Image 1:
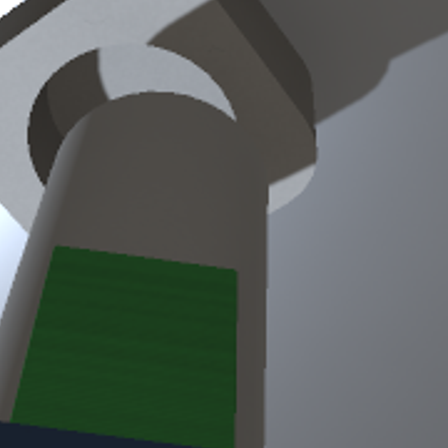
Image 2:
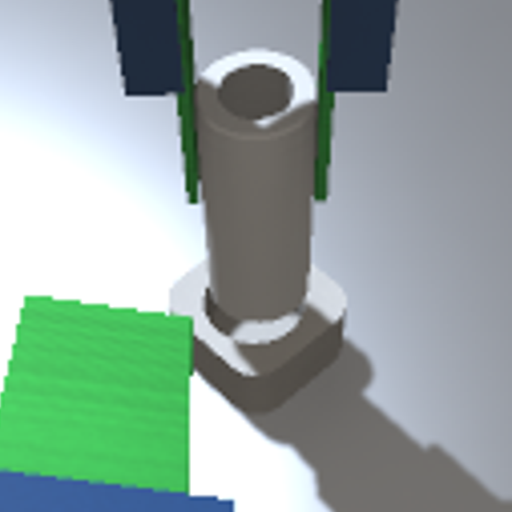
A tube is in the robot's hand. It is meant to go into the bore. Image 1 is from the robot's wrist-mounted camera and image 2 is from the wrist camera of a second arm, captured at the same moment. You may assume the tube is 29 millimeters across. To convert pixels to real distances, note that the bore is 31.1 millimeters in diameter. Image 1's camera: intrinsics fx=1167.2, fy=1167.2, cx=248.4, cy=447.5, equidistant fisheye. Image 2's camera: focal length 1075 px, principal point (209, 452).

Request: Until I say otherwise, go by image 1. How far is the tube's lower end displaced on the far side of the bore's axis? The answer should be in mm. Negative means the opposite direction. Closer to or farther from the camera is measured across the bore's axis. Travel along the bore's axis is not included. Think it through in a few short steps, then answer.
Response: Image 1: tip at (159, 190), bore at (132, 142)
Image 2: tip at (259, 282), bore at (254, 301)
Let g be the gap along the axis, d the offset away from image 1's camera, and s the offset to the right in image 1
s ≈ 5.1 mm
In image 1 it looks 5.4 mm out along the axis: 0.45 g + 0.89 d - 0.03 s = 5.4
In image 2 it looks 5.5 mm out along the axis: 0.59 g + 0.07 d - 0.8 s = 5.5
Solving: g = 16.5 mm, d = -2.1 mm
Final answer: -2.1

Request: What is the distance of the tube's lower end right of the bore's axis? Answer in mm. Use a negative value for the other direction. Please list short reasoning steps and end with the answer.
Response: Tip at (159, 190), bore at (132, 142)
Gap along the axis ≈ 16.6 mm
Pushed straight in, it lands at (169, 136)
Its miss has a component of 35.2 px right
Scale that way ≈ 6.86 px/mm
Offset = 35.2 / 6.86 = 5.1 mm
Final answer: 5.1
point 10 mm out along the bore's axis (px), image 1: (124, 173)
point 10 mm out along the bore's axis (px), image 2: (253, 281)
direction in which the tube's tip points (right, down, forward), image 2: [0.05, 0.47, 0.88]
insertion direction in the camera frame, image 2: [0.05, 0.47, 0.88]
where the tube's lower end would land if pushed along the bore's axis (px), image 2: (259, 315)

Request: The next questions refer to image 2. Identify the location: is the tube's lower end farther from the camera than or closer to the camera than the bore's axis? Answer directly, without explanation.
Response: closer

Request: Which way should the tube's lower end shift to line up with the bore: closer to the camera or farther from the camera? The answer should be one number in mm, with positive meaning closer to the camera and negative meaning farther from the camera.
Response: -5.3
